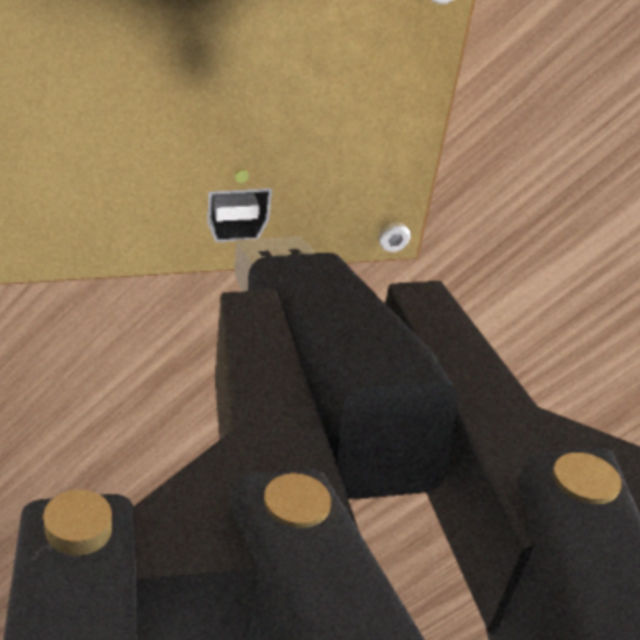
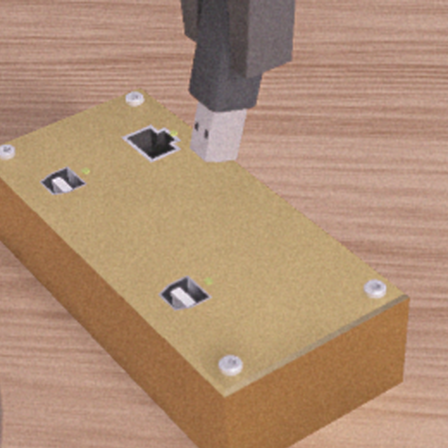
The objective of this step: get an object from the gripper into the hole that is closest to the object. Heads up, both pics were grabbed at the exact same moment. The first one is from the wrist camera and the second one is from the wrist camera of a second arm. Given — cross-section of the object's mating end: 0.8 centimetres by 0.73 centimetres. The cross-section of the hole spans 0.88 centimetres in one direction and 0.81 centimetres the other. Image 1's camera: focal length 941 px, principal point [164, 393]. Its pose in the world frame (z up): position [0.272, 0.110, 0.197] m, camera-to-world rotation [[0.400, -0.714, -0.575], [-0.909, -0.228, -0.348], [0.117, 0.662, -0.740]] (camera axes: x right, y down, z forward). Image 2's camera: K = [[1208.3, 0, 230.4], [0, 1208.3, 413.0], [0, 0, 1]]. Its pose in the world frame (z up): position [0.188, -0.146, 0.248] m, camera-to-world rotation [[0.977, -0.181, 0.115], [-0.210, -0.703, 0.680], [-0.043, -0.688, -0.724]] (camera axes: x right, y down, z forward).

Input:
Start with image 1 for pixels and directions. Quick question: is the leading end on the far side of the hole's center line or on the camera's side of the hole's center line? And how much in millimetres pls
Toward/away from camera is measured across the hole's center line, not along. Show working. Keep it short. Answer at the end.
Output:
Image 1: leading end at [266, 266], hole at [238, 215]
Image 2: leading end at [211, 153], hole at [183, 294]
Let g be the gap along the axis, d the offset away from image 1's camera, and s the offset to the right in image 1
s ≈ 1.4 mm
In image 1 it looks 6.8 mm out along the axis: 0.54 g + 0.84 d - 0.01 s = 6.8
In image 2 it looks 28.5 mm out along the axis: 0.76 g - 0.5 d - 0.42 s = 28.5
Solving: g = 30.6 mm, d = -11.6 mm
Final answer: 11.6 mm to the camera's side

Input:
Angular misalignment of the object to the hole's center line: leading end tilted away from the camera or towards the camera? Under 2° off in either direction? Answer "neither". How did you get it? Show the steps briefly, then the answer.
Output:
Leading end at [266, 266]
30 mm back along its center line: [345, 373]
If it were straight, that would be at [328, 440]
The difference has a component of 50.7 px towards the camera
At about 7.38 px/mm, that's 50.7 / 7.38 = 6.9 mm
Its tail end leans asin(6.9 / 30) = 13° that way, so its leading end points away from the camera
Final answer: away

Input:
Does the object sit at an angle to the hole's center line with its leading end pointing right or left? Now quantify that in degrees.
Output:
7° left

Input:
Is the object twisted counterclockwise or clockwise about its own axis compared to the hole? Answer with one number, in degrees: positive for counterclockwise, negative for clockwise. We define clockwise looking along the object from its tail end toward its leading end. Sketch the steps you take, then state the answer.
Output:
Across its leading end, its midline runs from [234, 268] to [299, 264]
Matched to the hole, that would run from [234, 269] to [299, 264]
So it's rolled about 1° clockwise
Final answer: -1

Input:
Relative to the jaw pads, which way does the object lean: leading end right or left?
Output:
left
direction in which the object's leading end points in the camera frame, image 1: [-0.14, -0.45, 0.88]
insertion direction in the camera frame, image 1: [-0.12, -0.66, 0.74]
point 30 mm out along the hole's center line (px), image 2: [172, 182]
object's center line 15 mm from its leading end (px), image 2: [224, 85]
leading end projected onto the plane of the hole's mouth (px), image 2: [218, 267]
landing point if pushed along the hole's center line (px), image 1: [225, 147]
